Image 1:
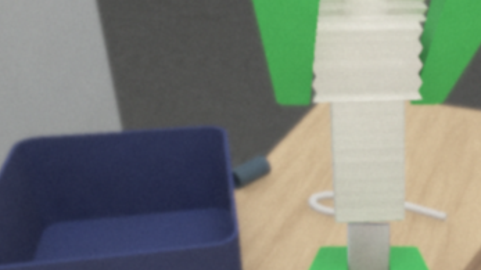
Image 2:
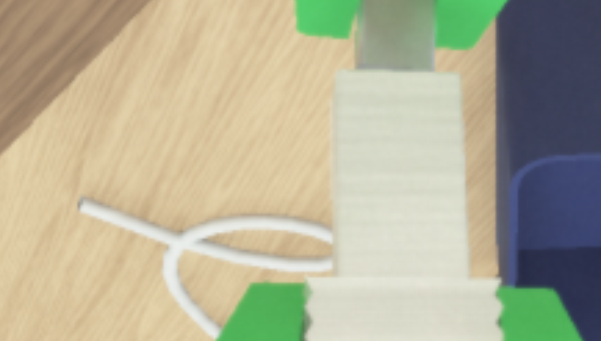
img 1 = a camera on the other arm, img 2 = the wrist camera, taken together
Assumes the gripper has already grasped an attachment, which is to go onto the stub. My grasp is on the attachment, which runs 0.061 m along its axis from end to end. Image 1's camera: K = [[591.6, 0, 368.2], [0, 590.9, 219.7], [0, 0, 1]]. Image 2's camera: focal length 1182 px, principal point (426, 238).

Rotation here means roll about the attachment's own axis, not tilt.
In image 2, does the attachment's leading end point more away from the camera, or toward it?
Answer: Away
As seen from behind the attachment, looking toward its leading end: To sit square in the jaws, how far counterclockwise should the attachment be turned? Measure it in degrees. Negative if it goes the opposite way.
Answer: 6
